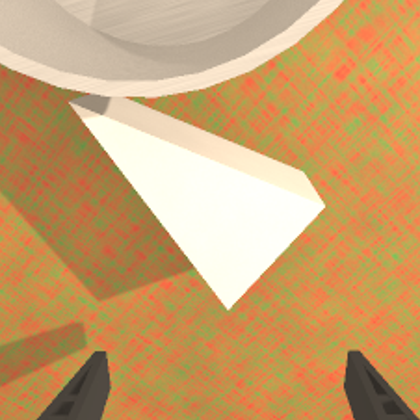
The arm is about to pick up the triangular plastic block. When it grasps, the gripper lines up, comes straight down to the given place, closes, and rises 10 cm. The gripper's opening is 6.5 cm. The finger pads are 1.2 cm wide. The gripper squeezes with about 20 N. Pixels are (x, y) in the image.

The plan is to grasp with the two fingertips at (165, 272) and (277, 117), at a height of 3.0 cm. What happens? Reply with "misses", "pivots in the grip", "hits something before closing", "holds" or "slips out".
holds
